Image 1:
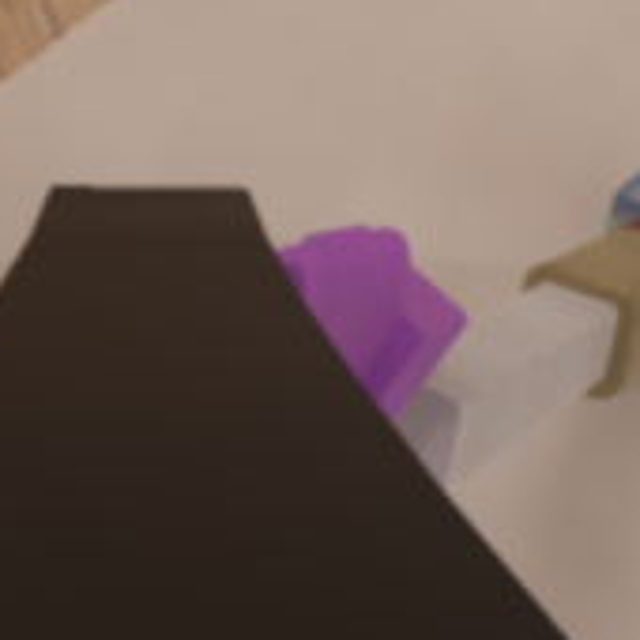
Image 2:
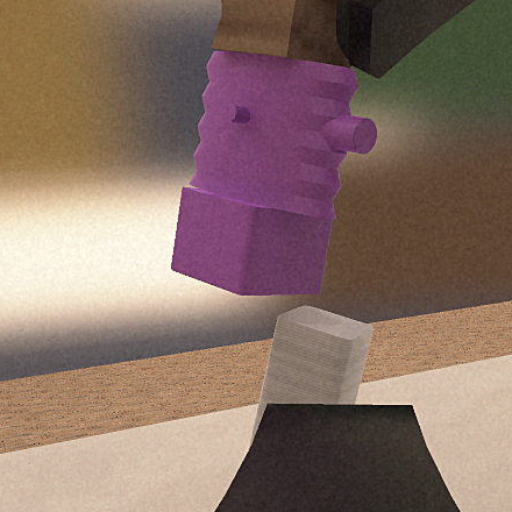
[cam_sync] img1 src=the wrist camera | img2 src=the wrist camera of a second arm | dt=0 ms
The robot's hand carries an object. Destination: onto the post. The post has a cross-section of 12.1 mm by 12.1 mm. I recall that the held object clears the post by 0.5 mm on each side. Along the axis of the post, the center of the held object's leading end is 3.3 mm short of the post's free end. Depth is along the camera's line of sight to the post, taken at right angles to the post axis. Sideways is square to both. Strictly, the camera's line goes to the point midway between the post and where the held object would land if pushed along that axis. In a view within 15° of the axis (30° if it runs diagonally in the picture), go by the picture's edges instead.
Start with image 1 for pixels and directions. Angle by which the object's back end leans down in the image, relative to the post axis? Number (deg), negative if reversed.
-2
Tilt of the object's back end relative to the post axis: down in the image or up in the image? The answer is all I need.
Up
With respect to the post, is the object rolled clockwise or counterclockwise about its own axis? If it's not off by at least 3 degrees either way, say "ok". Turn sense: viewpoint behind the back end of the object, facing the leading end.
Clockwise
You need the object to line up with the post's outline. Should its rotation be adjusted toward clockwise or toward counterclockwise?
It should be adjusted toward counterclockwise.
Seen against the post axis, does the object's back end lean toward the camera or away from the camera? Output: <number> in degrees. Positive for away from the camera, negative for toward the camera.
-4
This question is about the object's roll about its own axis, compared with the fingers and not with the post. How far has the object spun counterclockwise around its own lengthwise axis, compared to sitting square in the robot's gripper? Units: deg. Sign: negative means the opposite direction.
-23
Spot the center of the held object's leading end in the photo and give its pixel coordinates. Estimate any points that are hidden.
(375, 322)
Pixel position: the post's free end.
(405, 431)
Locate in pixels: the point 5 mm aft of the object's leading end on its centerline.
(355, 329)
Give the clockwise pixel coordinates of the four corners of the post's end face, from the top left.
(369, 362), (464, 402), (443, 501), (350, 457)
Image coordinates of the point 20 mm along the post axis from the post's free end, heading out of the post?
(315, 484)
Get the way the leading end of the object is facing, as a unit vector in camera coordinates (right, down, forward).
[0.58, 0.01, 0.82]
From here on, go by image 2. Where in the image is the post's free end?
(327, 321)
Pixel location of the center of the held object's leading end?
(245, 282)
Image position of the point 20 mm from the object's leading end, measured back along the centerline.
(266, 148)
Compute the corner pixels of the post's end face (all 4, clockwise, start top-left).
(274, 316), (305, 304), (376, 326), (350, 341)
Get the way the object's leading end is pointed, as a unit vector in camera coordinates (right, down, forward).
[-0.17, 0.97, 0.16]
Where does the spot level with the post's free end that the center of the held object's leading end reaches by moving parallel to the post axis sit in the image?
(241, 303)
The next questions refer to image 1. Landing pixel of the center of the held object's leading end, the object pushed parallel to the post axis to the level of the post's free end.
(389, 316)
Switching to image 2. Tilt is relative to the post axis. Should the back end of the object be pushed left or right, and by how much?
Right, 3°
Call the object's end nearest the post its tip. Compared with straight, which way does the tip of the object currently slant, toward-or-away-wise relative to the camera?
Toward the camera
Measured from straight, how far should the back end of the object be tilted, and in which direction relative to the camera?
3°, toward the camera
